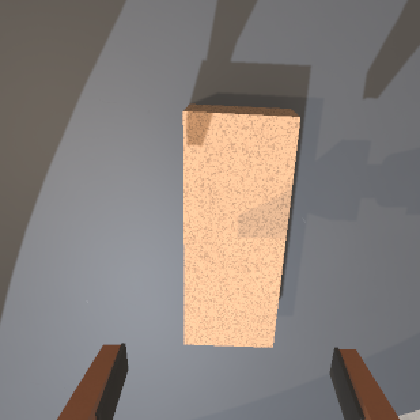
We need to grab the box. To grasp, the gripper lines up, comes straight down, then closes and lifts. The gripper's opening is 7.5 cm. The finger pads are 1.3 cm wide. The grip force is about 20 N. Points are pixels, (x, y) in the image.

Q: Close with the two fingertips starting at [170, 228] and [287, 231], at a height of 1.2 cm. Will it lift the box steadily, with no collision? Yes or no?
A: Yes
